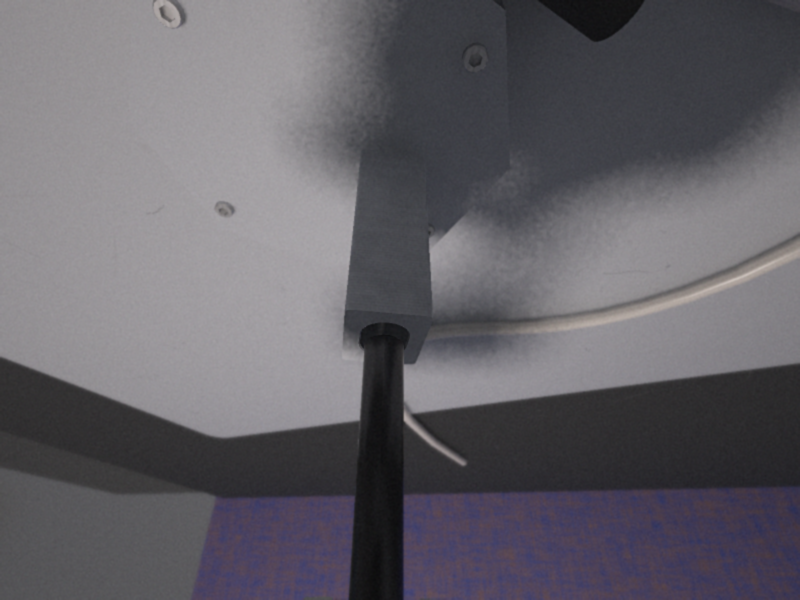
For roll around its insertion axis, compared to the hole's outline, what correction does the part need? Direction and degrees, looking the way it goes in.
Clockwise 6°

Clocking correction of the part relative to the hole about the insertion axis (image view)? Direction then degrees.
CW 6 deg

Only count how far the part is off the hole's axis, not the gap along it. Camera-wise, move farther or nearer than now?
Nearer

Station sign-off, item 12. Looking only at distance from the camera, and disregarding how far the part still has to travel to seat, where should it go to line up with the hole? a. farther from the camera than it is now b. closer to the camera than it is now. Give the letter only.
b

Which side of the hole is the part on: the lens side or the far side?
the far side
